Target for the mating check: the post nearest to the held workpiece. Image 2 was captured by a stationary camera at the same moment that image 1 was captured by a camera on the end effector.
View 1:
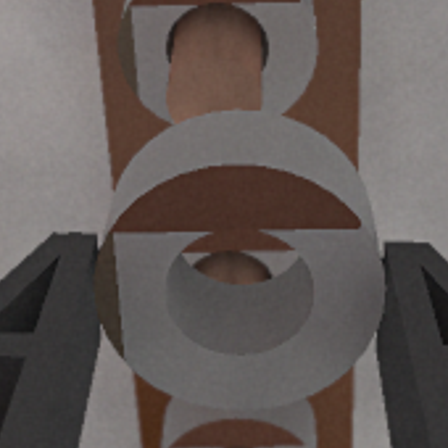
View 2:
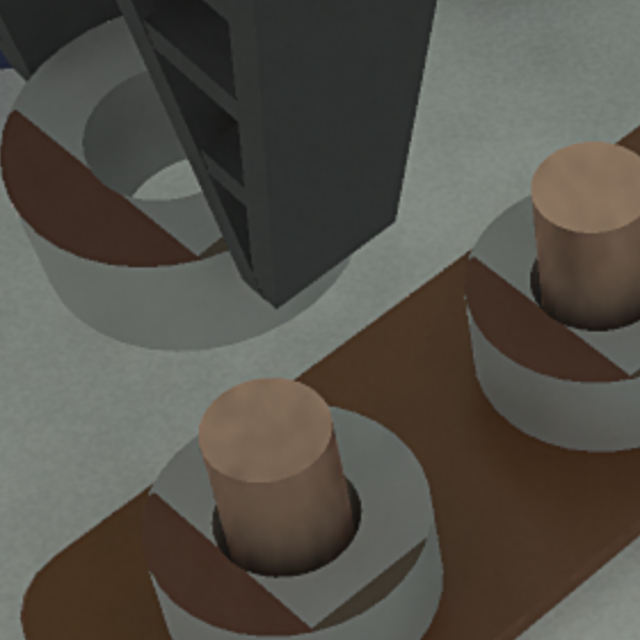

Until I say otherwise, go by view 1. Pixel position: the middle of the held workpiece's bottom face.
(240, 227)
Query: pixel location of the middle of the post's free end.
(214, 99)
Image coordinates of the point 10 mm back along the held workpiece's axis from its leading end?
(239, 280)
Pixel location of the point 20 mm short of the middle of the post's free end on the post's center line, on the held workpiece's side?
(208, 186)
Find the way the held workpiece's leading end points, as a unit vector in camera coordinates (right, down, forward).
[0.02, -0.36, 0.93]
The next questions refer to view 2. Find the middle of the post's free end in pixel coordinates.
(265, 429)
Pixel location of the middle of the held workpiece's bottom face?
(205, 220)
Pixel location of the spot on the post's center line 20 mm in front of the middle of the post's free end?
(232, 294)
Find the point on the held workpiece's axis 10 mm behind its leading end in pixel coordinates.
(177, 148)
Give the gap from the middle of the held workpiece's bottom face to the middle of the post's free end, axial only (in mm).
26.1
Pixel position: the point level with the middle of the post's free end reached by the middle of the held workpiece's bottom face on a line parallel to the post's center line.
(250, 400)
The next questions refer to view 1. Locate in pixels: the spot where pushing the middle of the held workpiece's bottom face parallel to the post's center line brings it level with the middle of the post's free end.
(242, 107)
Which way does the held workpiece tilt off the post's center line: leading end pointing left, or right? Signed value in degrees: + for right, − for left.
0
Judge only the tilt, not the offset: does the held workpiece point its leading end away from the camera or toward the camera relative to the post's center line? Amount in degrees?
5° away
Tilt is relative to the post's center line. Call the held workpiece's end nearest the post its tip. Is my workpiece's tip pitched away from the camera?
Yes.
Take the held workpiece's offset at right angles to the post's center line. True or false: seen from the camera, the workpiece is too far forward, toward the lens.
False
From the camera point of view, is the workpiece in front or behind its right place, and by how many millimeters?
Behind, 1.0 mm
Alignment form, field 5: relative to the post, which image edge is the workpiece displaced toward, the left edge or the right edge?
Right edge
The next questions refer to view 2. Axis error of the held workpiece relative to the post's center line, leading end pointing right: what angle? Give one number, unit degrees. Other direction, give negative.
5
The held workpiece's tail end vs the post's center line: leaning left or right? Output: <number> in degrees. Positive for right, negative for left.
-5
